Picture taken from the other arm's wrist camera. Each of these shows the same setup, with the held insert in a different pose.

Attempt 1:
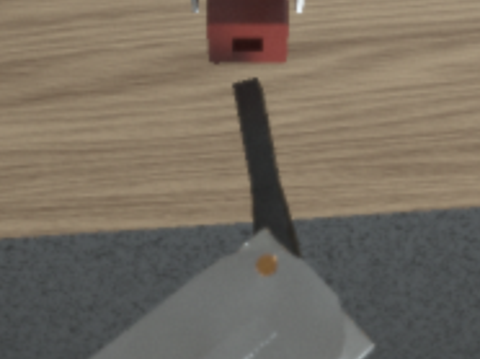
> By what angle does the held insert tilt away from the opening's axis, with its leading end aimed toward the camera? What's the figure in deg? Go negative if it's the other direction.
0

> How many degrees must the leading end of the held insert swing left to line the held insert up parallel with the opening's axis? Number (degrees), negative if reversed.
-9

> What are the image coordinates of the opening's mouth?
(247, 44)

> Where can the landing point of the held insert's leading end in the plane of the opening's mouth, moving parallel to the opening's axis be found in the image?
(247, 57)

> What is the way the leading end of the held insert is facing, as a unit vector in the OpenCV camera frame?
[-0.17, -0.94, 0.31]

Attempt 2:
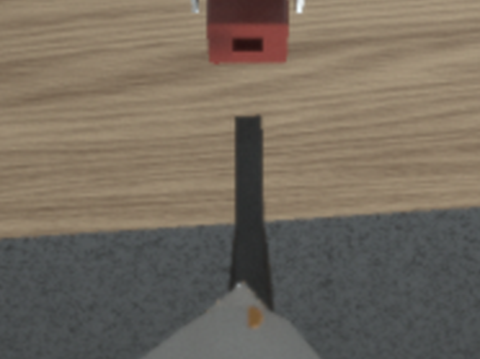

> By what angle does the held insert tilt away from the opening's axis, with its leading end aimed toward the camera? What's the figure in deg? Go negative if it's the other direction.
0

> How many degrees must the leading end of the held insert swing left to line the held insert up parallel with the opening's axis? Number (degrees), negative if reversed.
0

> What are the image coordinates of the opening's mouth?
(247, 44)

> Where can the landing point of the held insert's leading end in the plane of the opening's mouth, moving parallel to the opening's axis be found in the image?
(247, 43)

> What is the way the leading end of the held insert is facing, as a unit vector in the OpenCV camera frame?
[-0.02, -0.95, 0.31]

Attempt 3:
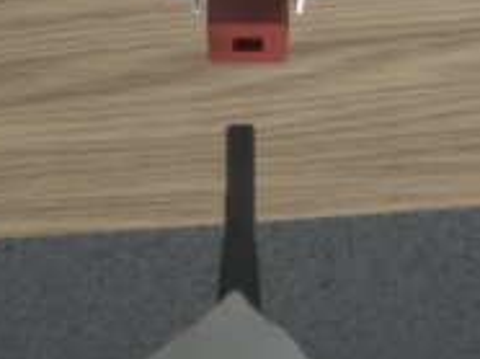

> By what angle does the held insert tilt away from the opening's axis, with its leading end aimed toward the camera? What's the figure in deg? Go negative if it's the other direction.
0

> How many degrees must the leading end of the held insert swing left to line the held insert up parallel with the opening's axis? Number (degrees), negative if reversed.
+1

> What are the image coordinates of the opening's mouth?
(247, 44)

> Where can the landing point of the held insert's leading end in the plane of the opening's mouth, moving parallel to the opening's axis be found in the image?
(240, 47)

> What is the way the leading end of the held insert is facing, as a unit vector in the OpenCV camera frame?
[0.00, -0.95, 0.31]

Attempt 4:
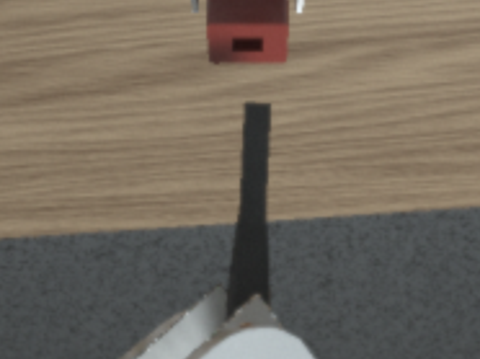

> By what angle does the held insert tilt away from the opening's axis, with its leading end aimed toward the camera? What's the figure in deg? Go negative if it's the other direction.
+21

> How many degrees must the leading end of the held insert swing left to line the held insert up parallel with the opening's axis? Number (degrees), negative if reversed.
+3

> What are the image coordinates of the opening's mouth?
(247, 44)

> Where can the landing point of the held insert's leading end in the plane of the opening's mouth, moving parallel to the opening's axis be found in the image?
(257, 47)

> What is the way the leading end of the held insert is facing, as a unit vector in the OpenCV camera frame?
[0.05, -1.00, -0.05]

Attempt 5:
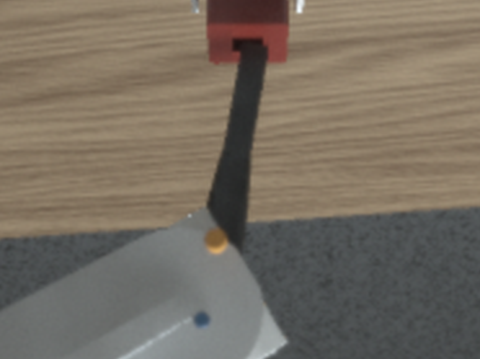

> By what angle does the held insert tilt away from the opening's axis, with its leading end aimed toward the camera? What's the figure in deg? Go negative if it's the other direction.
+6

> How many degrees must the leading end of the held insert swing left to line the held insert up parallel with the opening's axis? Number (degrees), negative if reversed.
+10

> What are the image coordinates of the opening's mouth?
(247, 44)

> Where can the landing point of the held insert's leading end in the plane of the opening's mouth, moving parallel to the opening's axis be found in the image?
(255, 44)

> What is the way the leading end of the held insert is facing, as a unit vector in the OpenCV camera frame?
[0.16, -0.96, 0.21]

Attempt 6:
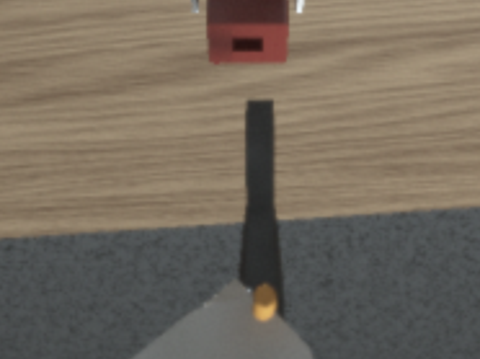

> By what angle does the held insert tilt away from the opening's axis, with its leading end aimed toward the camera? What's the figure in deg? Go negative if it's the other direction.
+1

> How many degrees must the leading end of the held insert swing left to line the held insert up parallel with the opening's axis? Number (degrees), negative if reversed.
0

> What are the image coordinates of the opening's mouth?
(247, 44)

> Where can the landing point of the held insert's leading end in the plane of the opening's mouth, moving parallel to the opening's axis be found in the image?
(258, 45)

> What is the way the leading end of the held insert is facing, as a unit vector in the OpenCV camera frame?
[-0.01, -0.95, 0.30]

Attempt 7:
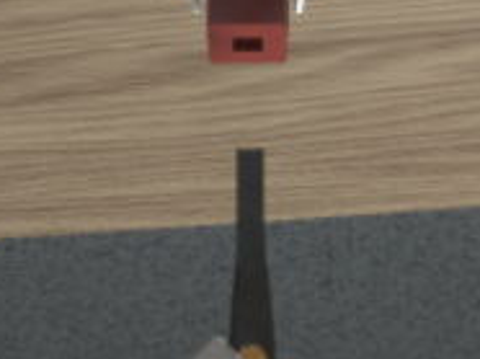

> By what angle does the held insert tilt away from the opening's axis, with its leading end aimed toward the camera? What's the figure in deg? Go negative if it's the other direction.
0

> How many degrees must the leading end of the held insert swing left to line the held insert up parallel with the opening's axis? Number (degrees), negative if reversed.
0

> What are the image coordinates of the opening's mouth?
(247, 44)

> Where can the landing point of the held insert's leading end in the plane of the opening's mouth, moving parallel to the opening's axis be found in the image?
(248, 44)

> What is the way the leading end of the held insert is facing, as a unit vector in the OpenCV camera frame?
[-0.01, -0.95, 0.31]

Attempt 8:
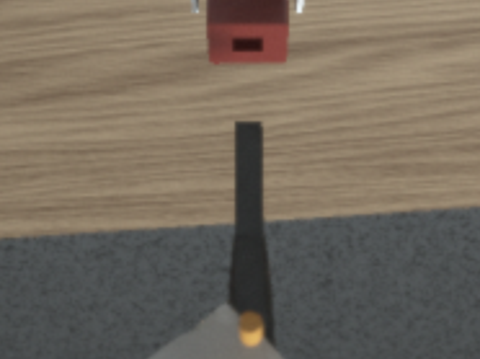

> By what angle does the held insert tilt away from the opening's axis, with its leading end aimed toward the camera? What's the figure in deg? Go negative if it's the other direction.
0

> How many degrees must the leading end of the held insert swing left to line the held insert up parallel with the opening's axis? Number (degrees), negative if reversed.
0

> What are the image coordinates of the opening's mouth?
(247, 44)

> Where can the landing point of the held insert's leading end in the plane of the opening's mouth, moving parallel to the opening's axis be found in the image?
(247, 44)

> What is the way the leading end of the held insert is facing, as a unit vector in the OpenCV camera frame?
[-0.01, -0.95, 0.31]
